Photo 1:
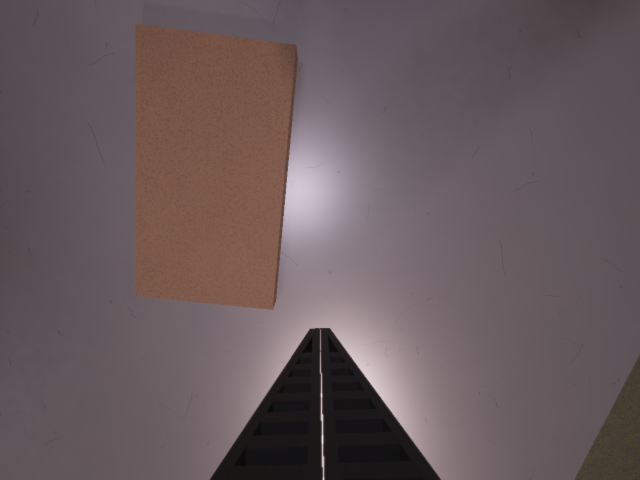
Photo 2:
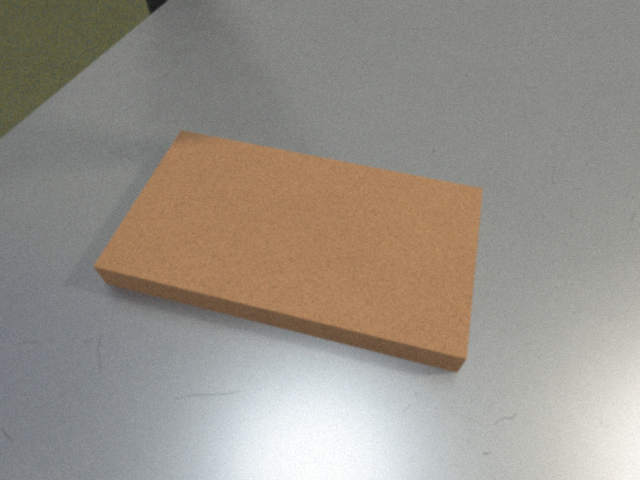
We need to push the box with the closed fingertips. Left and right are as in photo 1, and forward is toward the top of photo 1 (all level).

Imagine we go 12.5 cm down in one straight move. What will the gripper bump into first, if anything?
Nothing
